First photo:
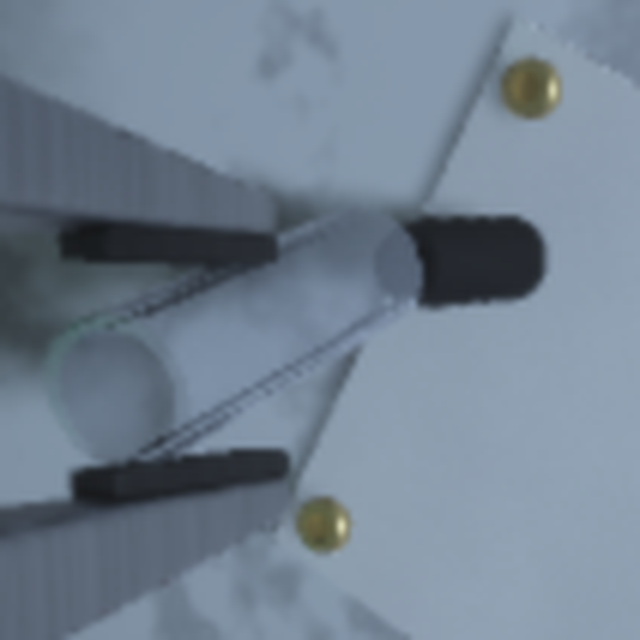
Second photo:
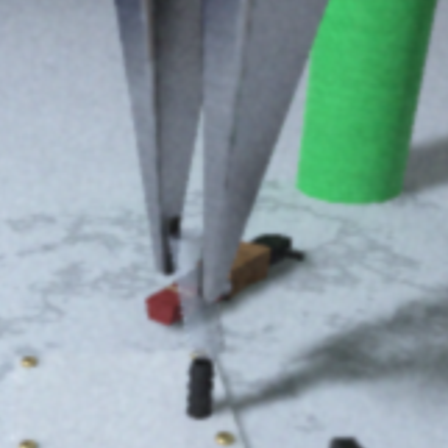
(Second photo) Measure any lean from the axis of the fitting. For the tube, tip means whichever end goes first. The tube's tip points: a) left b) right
b
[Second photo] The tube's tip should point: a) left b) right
a
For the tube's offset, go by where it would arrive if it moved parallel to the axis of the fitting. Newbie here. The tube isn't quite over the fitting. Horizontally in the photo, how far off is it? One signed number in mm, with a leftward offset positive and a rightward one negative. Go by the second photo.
-1.6 mm
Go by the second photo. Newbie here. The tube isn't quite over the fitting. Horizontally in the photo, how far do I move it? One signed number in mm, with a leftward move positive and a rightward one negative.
+1.6 mm
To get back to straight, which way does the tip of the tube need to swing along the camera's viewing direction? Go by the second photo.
Away from the camera
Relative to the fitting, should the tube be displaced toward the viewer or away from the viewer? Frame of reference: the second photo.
Toward the viewer
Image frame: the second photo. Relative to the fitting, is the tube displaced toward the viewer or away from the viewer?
Away from the viewer
